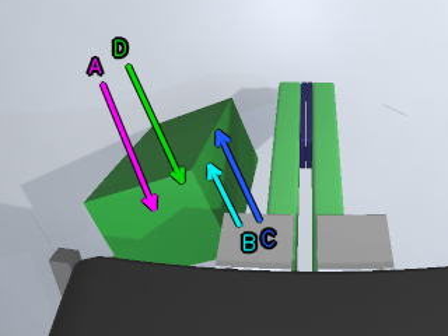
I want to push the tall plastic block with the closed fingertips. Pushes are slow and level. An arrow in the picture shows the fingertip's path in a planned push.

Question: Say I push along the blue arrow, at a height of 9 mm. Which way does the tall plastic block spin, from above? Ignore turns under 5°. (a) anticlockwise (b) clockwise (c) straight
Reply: a
